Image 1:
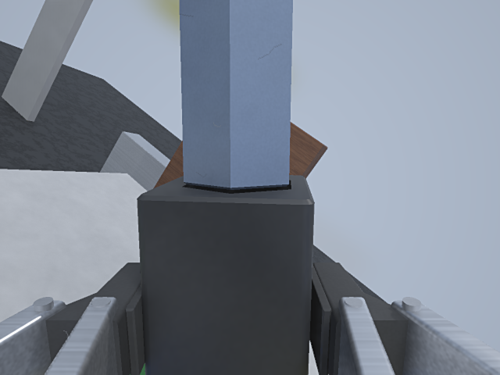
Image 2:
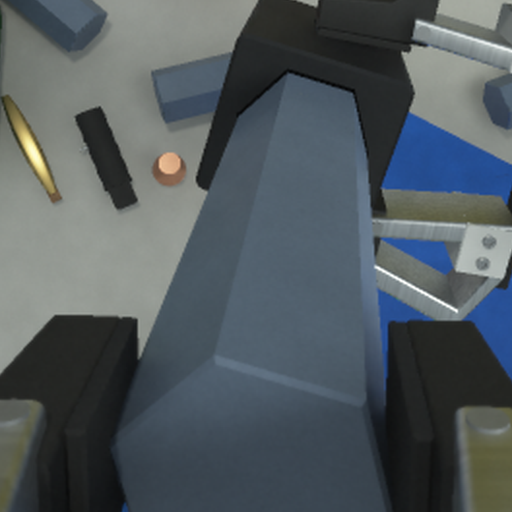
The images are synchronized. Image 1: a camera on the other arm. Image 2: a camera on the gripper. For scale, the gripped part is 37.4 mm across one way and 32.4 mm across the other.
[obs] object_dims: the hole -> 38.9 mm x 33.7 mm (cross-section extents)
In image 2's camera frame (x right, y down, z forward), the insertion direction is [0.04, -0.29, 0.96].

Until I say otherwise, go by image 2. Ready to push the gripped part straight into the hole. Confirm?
Yes. It's lined up and straight, so slide it straight in.
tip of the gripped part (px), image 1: (239, 181)
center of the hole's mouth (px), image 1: (239, 183)
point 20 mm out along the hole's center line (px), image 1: (240, 121)
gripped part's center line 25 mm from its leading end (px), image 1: (239, 103)
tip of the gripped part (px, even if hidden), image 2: (303, 135)
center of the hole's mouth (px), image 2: (302, 134)
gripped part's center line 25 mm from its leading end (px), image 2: (298, 165)
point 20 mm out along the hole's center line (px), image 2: (300, 157)
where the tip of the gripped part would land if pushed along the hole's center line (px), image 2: (303, 134)
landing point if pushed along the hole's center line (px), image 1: (239, 183)
